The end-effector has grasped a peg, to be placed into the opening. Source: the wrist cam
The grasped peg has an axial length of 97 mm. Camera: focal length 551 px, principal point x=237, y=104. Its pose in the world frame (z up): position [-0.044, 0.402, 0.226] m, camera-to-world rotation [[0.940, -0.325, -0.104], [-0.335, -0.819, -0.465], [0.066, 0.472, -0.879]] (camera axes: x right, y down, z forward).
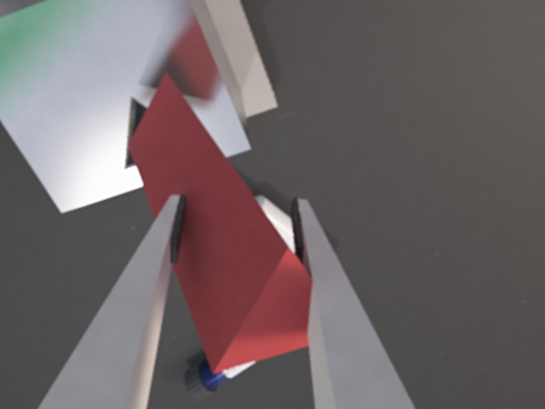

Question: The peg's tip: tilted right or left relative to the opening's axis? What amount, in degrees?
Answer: 14.7° left

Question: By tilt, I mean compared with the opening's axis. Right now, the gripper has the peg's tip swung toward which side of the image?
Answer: Left

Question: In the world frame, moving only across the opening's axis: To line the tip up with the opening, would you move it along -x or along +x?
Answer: -x

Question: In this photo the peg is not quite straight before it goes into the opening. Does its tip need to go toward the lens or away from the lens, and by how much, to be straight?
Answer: Toward the lens, 7.8°

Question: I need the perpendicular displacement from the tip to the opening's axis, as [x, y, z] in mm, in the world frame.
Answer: [-11.9, -11.7, 0.0]

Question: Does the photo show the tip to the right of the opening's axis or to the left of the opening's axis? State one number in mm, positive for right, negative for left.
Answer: +5

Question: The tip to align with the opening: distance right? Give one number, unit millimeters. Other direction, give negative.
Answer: -5

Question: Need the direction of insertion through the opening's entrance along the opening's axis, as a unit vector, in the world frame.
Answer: [0.00, 0.00, -1.00]

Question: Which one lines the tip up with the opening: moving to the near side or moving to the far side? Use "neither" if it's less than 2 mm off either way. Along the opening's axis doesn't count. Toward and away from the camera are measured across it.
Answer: Far side

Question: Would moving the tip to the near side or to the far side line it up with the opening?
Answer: Far side

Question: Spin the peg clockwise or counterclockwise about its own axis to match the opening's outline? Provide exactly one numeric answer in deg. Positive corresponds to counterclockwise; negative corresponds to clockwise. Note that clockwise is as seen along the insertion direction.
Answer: +20.7

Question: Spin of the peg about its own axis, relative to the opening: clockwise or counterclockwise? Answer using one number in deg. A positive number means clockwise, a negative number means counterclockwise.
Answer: +20.7

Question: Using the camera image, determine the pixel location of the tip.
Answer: x=168, y=117

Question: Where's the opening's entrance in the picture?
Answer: x=152, y=137

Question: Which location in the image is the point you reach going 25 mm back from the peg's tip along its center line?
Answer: x=187, y=150

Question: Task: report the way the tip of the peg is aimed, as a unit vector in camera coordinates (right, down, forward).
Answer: [-0.33, -0.37, 0.87]

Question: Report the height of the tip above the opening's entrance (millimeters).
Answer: 12

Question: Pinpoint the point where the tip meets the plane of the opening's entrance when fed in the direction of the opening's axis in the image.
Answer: x=169, y=101
